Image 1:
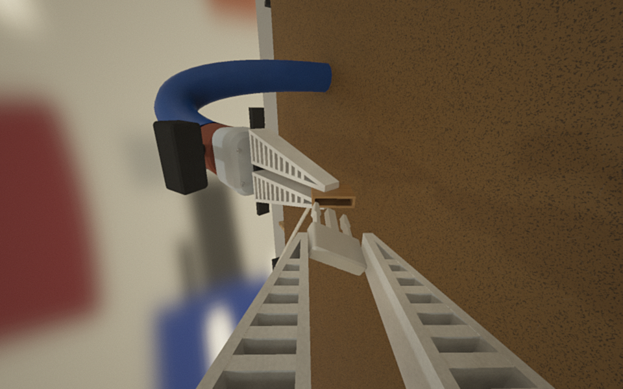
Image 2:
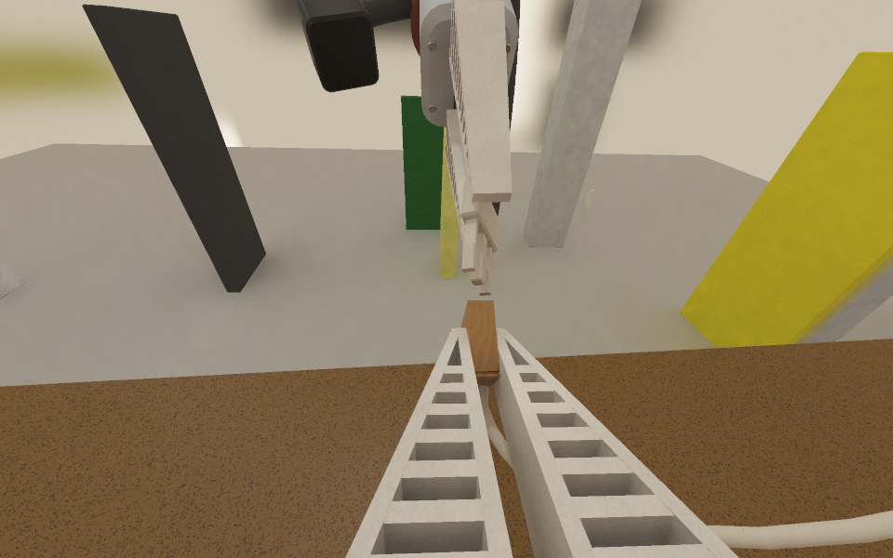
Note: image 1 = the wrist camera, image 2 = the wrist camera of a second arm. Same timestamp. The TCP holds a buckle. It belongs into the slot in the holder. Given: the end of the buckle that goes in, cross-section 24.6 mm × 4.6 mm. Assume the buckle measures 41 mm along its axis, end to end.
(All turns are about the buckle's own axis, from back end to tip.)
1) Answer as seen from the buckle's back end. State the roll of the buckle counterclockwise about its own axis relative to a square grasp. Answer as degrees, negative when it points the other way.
-25.9
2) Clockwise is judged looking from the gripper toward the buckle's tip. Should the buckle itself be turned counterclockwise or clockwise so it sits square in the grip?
counterclockwise
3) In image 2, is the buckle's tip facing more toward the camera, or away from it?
toward
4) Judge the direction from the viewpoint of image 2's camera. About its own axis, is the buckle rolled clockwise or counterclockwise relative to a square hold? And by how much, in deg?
counterclockwise, 25.9°
